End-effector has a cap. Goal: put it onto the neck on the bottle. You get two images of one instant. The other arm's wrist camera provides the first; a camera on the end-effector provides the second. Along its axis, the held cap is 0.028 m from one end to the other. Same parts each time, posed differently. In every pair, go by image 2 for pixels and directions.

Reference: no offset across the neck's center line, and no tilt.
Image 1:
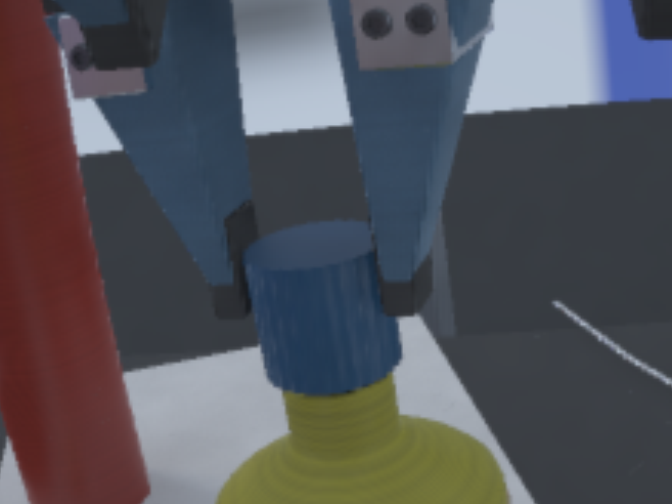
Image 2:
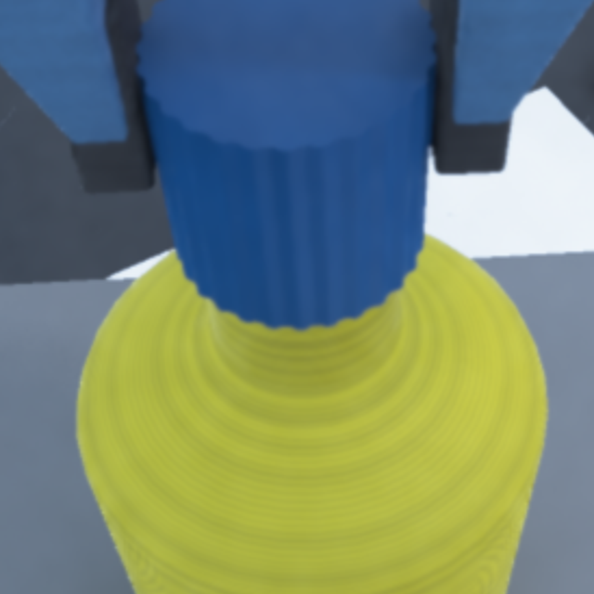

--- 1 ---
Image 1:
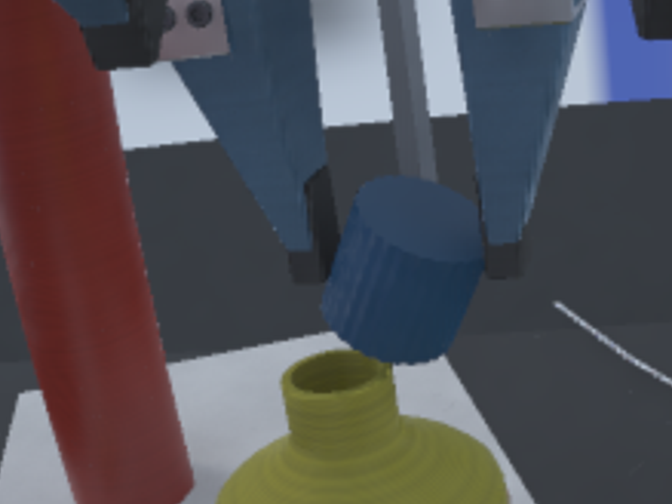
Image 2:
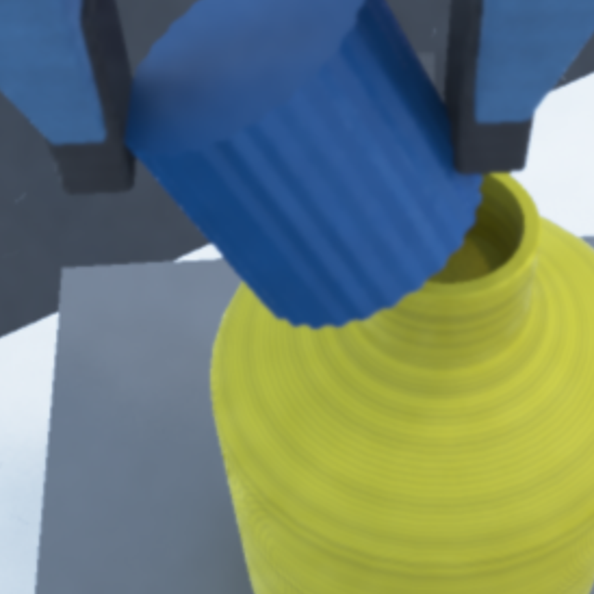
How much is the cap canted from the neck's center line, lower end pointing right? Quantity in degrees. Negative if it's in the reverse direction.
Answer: +28.2
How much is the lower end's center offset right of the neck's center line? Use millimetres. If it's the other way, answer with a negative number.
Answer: -9.9
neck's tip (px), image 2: (445, 221)
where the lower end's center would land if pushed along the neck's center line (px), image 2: (365, 275)

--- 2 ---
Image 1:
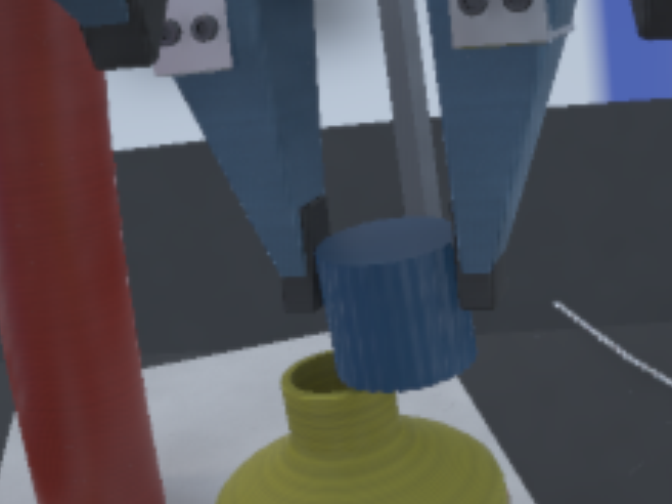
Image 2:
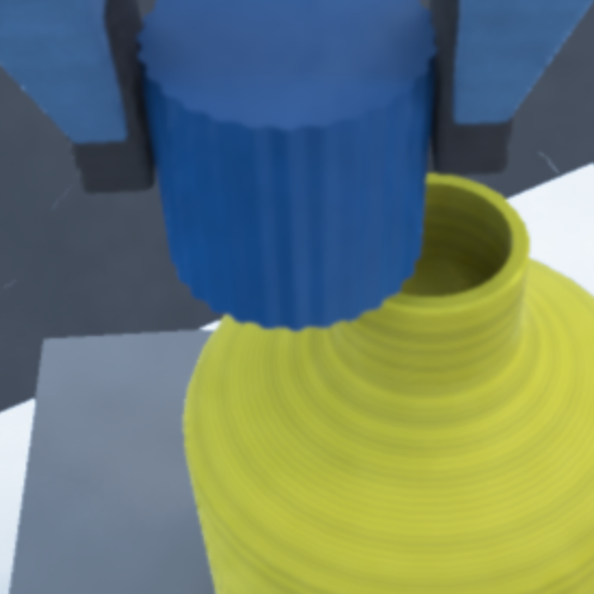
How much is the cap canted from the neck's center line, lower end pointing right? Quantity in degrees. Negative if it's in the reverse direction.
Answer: -1.5
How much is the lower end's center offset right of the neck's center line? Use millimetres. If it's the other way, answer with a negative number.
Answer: -16.1
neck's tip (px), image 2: (429, 237)
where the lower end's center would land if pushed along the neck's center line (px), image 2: (296, 250)

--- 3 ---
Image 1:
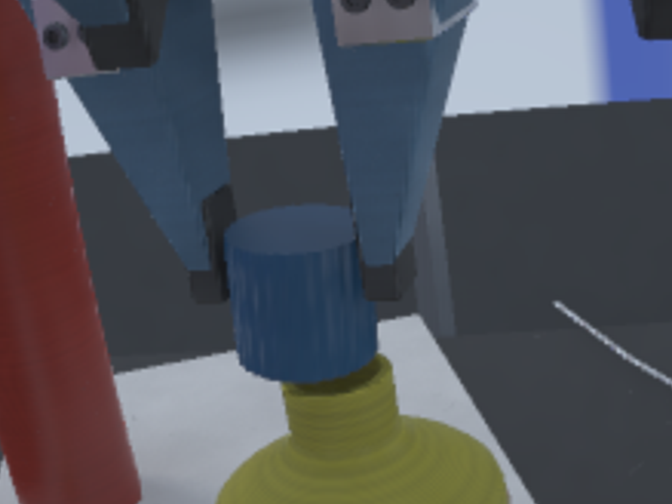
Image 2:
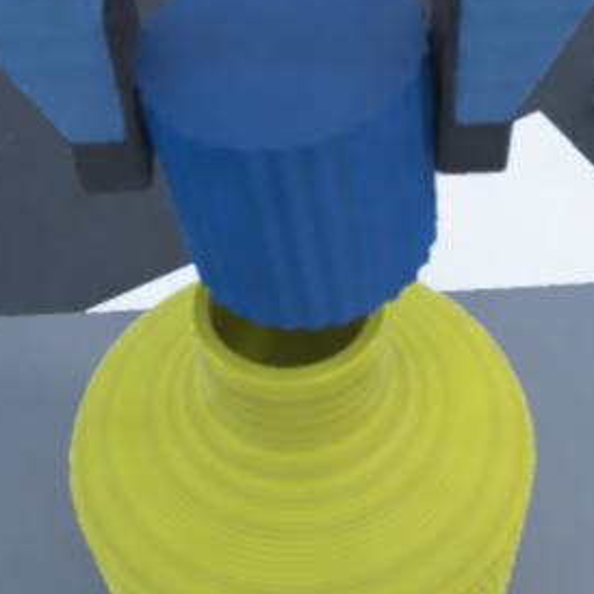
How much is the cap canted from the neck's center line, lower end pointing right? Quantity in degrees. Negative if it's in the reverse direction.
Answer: +4.9
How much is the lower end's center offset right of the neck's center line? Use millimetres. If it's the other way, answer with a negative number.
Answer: +3.6
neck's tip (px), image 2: (289, 301)
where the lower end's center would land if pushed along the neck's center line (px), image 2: (315, 270)
